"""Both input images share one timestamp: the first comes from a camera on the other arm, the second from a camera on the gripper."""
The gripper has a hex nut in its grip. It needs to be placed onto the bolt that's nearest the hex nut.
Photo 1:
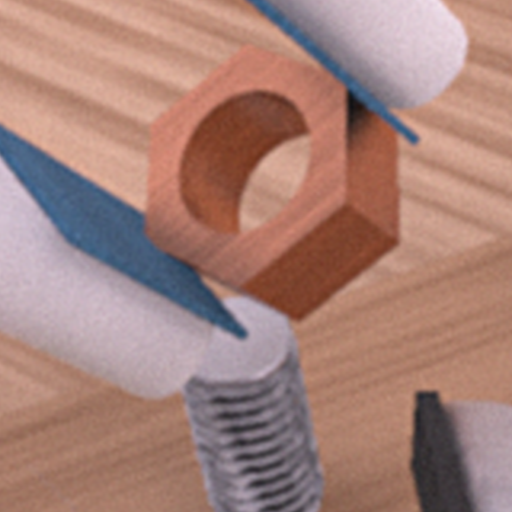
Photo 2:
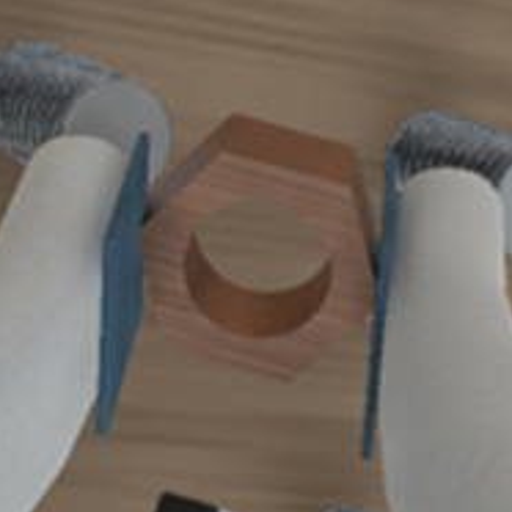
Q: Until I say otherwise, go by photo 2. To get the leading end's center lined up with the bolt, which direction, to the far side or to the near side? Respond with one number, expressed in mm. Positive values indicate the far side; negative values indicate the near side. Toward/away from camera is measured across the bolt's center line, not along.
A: -7.3
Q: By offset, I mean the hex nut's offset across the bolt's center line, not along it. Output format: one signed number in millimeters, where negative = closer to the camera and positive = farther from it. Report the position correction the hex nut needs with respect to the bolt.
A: -7.3
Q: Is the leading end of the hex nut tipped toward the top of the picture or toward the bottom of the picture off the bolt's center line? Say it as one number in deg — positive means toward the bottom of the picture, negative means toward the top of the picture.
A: -21
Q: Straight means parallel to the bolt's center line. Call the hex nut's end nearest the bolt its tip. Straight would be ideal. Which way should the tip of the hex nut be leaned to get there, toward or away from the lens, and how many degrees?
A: Toward the lens, 26°
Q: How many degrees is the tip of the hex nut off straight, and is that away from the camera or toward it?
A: 26°, away from the camera
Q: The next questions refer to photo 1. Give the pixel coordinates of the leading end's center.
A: (301, 203)
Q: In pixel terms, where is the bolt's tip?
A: (232, 337)
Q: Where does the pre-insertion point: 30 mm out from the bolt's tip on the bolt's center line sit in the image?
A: (161, 22)
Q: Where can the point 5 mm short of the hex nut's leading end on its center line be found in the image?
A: (267, 178)
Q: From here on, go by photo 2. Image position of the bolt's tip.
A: (118, 141)
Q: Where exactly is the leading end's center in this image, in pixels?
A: (265, 225)
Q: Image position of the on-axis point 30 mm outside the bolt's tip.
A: (306, 232)
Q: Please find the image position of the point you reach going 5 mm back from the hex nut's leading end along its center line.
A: (261, 251)
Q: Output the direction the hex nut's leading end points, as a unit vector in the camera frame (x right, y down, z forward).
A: [0.06, -0.48, 0.88]
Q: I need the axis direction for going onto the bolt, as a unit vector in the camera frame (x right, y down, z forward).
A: [-0.48, -0.33, 0.81]
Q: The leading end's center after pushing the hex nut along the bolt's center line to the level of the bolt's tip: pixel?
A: (188, 187)
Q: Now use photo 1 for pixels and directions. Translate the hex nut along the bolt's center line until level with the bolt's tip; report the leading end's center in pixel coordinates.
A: (325, 331)
